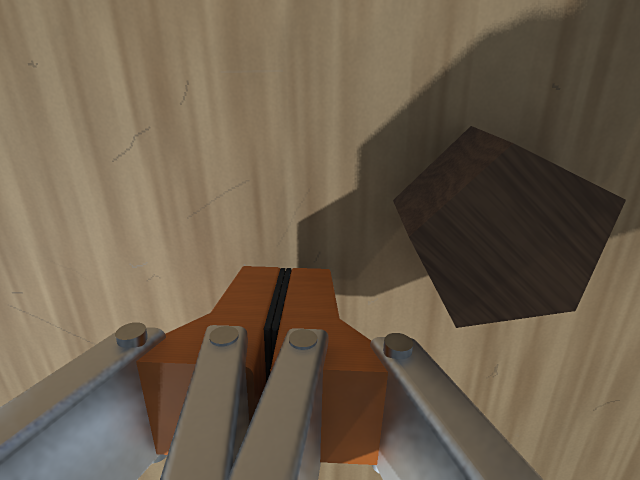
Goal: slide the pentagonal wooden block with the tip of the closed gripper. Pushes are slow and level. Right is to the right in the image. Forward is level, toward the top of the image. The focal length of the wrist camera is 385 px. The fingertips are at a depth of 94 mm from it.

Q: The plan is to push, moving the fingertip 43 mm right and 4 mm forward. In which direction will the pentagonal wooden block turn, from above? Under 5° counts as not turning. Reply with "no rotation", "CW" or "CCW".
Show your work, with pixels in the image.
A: The push goes from [286, 305] to [467, 294].
In the image, it goes mostly right.
The center of mass is at [492, 227].
The push's line passes below the center of mass.
Pushing right, below the center of mass, turns it counterclockwise.
Answer: CCW

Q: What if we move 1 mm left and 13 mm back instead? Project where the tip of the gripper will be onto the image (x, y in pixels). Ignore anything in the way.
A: [283, 348]

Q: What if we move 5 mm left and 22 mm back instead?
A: [272, 375]

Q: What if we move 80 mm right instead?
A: [626, 313]
